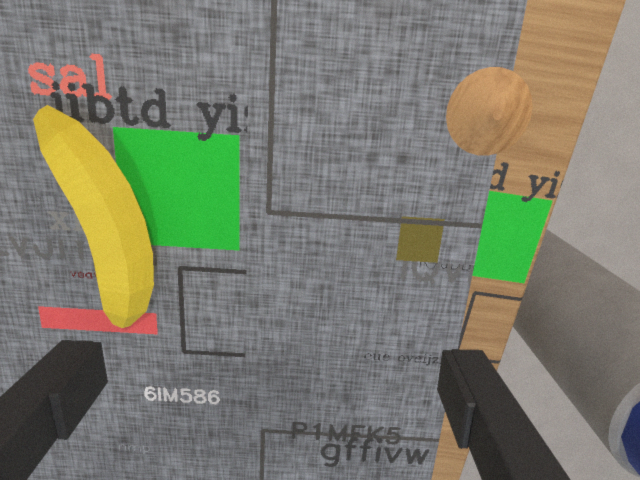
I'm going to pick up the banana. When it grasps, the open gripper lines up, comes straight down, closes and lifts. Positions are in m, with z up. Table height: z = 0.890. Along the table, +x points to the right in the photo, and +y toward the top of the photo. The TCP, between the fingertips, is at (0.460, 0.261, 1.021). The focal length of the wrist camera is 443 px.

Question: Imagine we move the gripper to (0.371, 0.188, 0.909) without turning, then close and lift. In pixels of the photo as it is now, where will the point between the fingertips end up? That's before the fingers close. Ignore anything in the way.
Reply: (131, 351)

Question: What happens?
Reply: The fingers miss it, and close on air.
